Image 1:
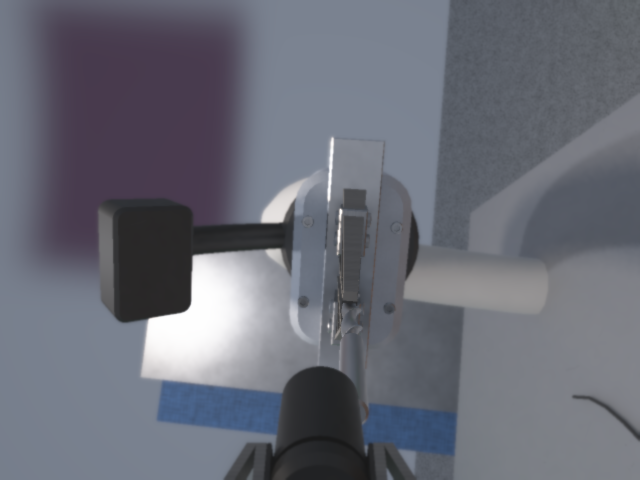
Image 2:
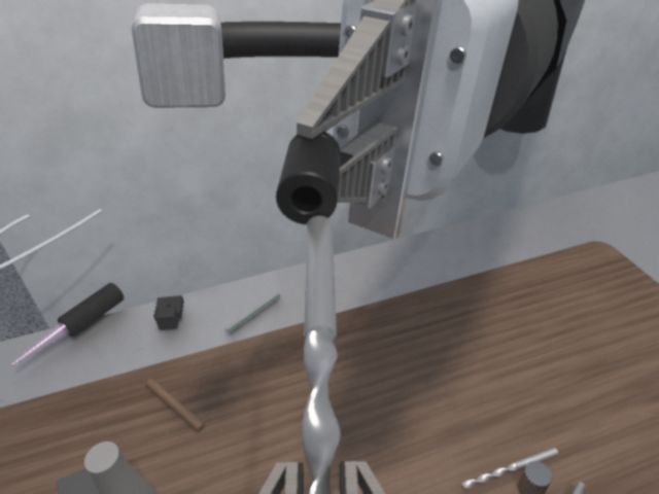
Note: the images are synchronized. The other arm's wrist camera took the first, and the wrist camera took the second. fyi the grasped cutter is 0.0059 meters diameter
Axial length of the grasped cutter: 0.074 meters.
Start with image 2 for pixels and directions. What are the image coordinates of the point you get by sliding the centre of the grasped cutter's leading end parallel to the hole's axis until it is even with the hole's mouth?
(319, 223)
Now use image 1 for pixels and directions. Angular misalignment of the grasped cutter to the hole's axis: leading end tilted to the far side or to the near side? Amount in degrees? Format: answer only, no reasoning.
Near side, 5 degrees
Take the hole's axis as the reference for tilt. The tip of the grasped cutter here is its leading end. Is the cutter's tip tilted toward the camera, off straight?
Yes.
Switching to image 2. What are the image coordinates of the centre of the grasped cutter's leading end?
(319, 224)
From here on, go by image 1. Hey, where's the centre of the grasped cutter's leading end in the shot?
(352, 414)
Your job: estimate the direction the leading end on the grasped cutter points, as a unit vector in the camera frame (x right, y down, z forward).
[-0.06, 0.18, -0.98]
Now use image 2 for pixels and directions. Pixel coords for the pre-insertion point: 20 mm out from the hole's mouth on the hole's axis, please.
(296, 255)
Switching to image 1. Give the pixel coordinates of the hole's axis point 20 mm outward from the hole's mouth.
(319, 347)
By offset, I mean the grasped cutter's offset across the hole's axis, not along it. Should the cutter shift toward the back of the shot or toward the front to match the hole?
Toward the front
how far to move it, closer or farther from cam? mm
closer, 3.6 mm
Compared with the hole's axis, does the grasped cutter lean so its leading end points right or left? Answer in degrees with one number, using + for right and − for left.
-3
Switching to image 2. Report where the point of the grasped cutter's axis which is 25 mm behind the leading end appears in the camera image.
(320, 304)
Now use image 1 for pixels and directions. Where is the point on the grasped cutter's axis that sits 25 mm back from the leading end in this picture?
(352, 357)
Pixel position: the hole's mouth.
(319, 399)
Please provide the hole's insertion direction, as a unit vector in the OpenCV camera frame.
[0.00, 0.26, -0.97]
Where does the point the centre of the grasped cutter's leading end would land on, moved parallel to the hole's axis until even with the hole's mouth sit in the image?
(353, 415)
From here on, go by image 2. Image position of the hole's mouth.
(306, 200)
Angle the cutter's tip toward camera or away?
away
